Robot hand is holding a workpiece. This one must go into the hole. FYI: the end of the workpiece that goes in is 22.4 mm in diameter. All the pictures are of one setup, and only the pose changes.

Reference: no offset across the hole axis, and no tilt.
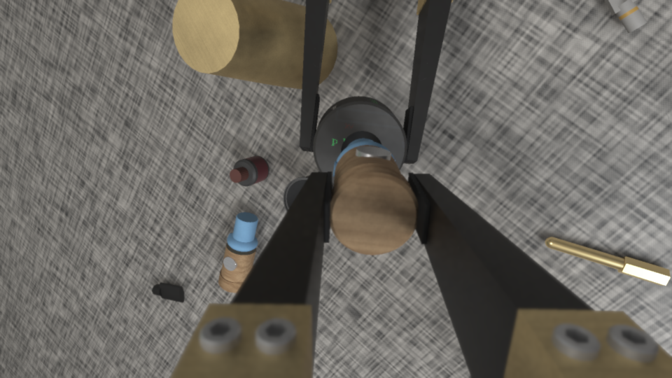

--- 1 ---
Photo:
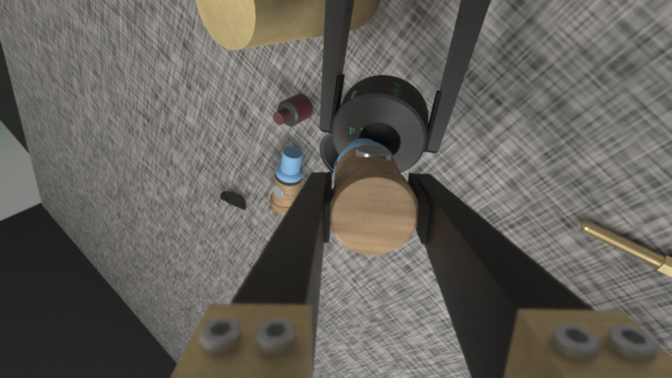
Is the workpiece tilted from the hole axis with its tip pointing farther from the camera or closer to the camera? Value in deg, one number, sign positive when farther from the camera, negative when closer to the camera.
+21.3
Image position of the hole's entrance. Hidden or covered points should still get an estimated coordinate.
[379, 141]
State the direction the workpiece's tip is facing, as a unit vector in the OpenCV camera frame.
[0.02, -0.35, 0.94]

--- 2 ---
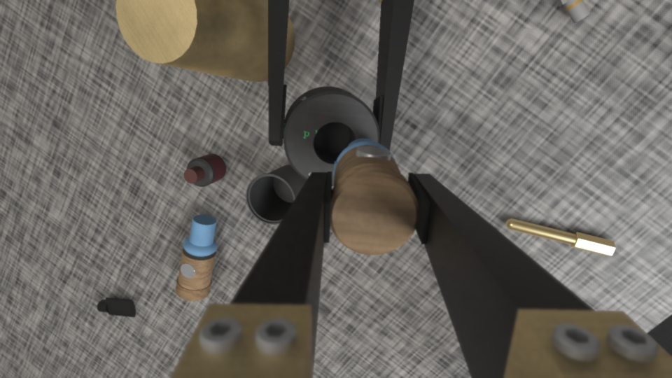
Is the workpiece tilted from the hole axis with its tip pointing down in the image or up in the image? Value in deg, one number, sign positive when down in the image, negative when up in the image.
+0.7
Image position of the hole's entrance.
[334, 143]
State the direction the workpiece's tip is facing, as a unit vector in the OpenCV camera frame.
[0.02, -0.35, 0.94]

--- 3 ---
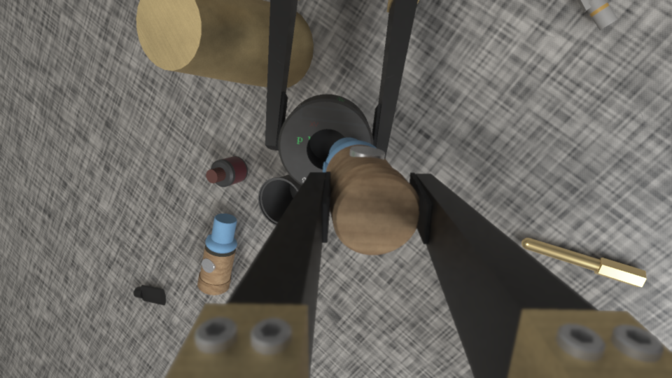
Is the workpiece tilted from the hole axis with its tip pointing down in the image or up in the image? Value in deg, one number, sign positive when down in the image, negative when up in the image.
-1.1
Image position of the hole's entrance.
[327, 150]
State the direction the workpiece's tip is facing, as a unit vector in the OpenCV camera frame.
[-0.11, -0.35, 0.93]

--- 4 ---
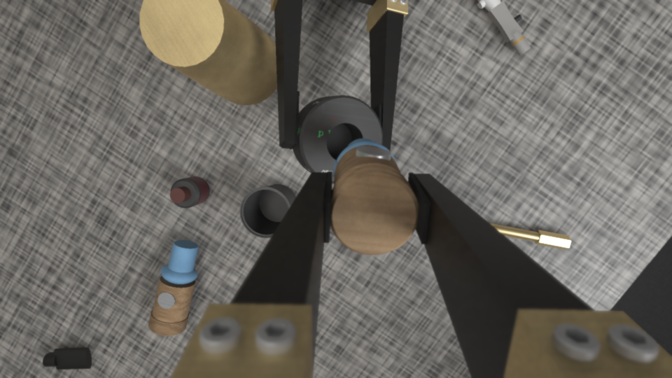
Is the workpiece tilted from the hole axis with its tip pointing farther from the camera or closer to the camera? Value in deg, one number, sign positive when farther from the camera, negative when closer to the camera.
+16.5
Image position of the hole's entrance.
[345, 142]
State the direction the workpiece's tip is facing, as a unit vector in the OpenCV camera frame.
[0.02, -0.35, 0.94]
